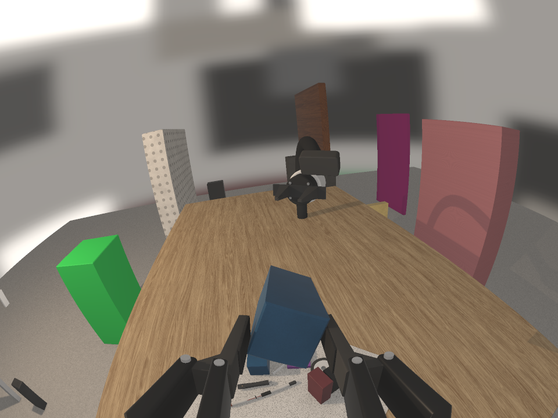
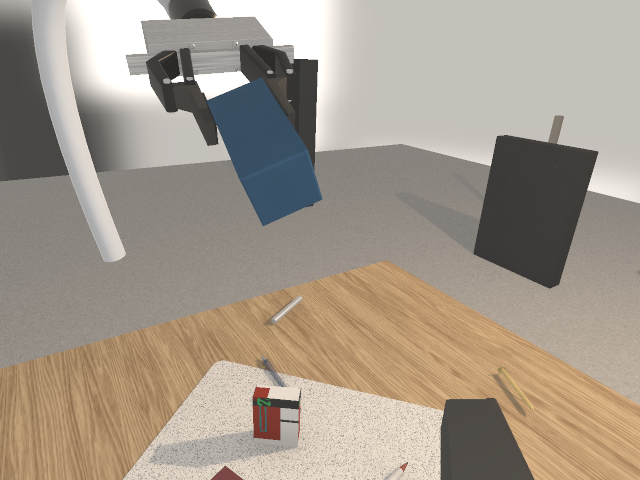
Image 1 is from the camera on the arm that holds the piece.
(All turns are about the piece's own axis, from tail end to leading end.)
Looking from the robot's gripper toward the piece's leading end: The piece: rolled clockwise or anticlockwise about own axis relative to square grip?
Clockwise
